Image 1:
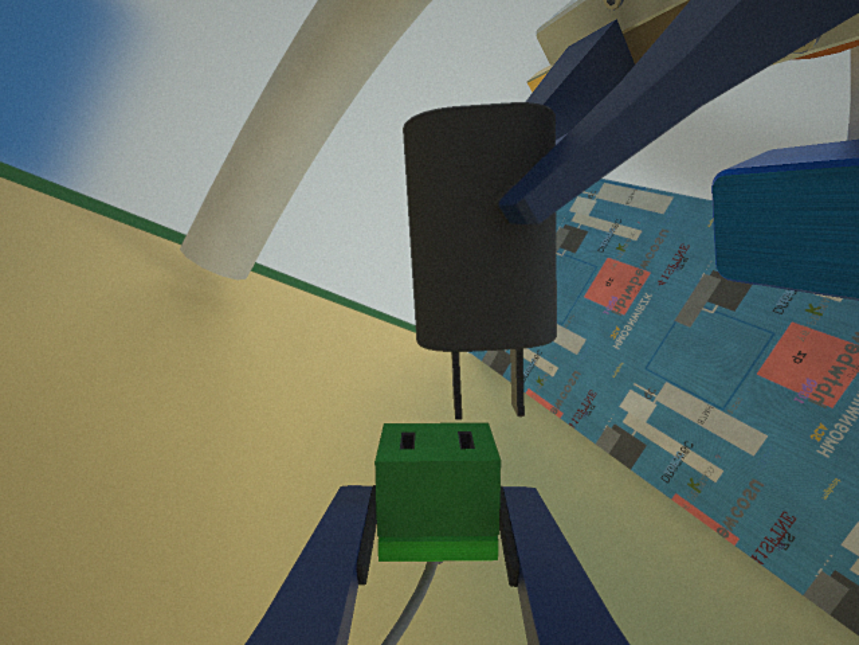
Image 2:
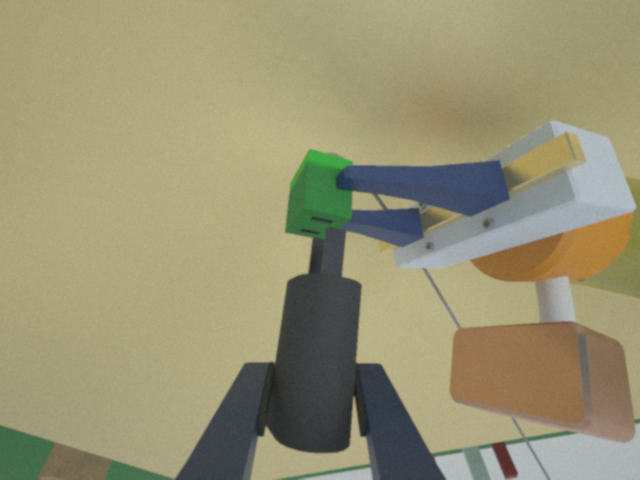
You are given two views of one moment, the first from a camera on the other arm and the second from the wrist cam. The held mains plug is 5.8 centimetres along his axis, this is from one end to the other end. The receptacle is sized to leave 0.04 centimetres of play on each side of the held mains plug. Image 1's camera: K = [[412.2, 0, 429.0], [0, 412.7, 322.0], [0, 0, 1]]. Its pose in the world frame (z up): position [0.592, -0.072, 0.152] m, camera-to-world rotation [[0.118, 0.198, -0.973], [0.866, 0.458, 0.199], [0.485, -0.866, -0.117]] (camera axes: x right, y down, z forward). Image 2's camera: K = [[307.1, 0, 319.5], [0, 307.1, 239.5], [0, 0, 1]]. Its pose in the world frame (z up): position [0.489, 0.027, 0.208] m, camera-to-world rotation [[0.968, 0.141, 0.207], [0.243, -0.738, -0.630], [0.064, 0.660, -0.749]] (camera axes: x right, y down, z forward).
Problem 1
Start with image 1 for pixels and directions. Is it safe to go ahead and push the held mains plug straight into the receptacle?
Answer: Not yet. Swing the held mains plug's back end 3° right, pivoting on its tip. Move the held mains plug 10.9 mm left. Then slide it straight in.

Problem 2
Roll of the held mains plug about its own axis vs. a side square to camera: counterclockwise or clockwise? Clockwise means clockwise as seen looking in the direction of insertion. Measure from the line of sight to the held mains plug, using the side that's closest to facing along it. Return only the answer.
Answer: Counterclockwise

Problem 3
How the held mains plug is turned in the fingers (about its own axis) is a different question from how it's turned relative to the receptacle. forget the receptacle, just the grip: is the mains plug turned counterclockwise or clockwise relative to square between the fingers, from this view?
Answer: clockwise

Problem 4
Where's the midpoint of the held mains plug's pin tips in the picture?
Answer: (487, 413)

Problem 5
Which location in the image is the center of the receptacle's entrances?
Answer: (436, 440)

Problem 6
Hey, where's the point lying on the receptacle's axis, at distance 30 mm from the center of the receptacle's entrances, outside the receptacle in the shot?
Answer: (436, 304)

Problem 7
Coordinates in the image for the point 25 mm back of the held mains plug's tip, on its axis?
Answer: (483, 296)

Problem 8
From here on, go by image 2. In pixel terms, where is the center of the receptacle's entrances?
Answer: (315, 226)

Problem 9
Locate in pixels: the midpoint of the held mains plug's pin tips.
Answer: (328, 234)

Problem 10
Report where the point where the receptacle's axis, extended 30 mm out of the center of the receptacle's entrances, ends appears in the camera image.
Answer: (309, 309)

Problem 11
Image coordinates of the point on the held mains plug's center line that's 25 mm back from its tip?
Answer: (319, 311)

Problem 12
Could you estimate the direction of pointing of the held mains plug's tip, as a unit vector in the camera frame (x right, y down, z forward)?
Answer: [0.11, -0.95, 0.30]

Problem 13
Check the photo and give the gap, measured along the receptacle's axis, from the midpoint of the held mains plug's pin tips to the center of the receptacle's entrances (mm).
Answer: 6.6 mm

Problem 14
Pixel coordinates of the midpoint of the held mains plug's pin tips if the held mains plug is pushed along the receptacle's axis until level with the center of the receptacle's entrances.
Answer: (329, 216)

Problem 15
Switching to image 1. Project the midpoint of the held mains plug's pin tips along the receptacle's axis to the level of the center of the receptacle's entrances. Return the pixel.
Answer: (487, 442)

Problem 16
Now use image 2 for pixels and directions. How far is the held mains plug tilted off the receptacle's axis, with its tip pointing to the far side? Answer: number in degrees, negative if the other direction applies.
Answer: -2

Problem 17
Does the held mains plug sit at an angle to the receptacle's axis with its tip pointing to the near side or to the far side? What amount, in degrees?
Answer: Near side, 2°

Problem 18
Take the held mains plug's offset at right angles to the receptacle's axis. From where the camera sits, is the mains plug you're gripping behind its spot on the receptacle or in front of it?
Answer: In front

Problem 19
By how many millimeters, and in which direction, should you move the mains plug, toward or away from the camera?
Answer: 9.9 mm away from the camera
